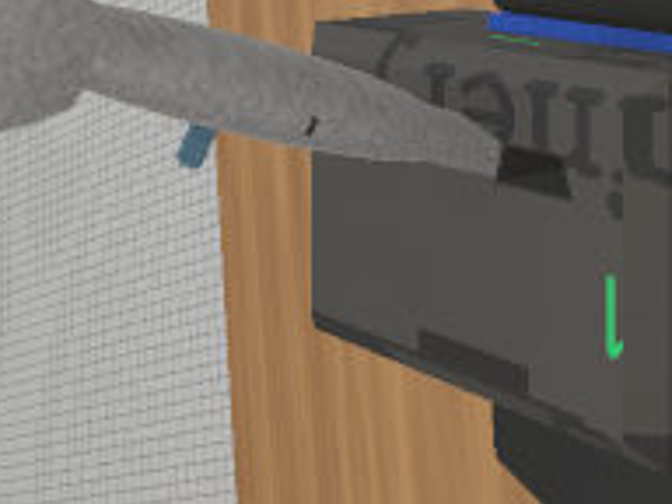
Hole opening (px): (532, 171)
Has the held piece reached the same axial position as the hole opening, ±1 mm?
Yes
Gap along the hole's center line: 1 mm
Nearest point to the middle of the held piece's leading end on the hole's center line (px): (525, 172)
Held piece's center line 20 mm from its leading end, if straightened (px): (193, 190)
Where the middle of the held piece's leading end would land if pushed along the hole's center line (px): (482, 141)
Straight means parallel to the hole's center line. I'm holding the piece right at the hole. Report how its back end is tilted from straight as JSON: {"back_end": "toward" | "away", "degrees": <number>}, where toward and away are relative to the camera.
{"back_end": "toward", "degrees": 5}
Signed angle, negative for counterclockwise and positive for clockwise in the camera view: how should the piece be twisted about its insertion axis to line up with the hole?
-18°
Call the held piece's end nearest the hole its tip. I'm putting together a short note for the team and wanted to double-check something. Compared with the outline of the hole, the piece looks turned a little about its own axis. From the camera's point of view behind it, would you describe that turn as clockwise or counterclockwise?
Clockwise
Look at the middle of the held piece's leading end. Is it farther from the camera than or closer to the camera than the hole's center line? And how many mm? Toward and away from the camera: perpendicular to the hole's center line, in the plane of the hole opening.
4 mm farther
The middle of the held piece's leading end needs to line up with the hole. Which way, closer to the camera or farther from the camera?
Closer
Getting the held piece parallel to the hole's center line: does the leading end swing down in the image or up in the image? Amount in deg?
16° up
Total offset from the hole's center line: 4 mm
